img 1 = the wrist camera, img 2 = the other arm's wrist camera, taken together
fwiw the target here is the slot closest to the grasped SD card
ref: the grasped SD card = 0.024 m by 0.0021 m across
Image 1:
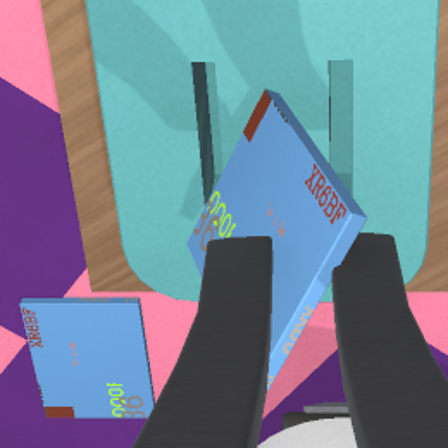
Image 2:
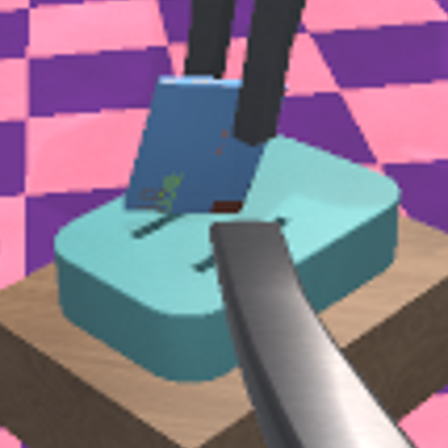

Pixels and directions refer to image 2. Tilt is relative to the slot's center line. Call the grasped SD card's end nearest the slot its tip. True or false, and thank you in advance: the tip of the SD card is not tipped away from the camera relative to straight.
False
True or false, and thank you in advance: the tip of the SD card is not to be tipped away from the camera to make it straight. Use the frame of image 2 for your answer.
True
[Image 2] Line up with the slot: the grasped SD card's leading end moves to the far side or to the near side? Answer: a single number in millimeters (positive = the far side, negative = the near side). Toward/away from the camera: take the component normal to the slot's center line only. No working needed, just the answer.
3
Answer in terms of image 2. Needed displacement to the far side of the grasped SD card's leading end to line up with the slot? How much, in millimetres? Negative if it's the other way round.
3
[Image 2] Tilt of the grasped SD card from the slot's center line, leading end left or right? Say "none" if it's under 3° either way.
left
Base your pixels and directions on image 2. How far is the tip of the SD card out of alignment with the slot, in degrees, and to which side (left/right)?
15 degrees, left
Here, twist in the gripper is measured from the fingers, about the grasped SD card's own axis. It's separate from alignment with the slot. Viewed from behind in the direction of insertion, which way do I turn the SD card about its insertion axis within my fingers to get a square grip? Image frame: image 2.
Anticlockwise
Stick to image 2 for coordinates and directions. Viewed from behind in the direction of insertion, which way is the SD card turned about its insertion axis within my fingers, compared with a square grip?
Clockwise
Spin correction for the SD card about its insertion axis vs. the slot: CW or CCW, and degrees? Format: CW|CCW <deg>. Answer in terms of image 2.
CCW 30
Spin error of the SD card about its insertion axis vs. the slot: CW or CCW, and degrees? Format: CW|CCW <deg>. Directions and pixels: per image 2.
CW 30
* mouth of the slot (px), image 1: (210, 147)
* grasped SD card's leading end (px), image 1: (231, 169)
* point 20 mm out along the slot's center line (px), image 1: (194, 235)
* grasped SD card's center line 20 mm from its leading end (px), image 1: (275, 249)
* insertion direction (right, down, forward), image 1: [0.06, -0.59, 0.81]
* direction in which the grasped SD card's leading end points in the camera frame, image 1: [-0.28, -0.52, 0.81]
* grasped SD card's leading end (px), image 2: (181, 209)
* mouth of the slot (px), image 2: (178, 213)
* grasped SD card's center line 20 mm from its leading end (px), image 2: (207, 132)
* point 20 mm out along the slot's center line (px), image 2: (174, 123)
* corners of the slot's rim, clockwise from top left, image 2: (127, 234), (216, 187), (226, 192), (138, 240)
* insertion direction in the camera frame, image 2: [0.09, 0.85, 0.52]
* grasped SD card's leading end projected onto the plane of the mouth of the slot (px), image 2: (182, 221)
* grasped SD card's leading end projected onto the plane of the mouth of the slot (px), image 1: (232, 158)
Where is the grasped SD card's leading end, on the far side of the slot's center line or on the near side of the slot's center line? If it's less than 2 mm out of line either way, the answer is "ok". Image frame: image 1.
ok
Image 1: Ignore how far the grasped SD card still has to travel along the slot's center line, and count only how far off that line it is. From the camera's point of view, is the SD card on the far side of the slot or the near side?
The far side
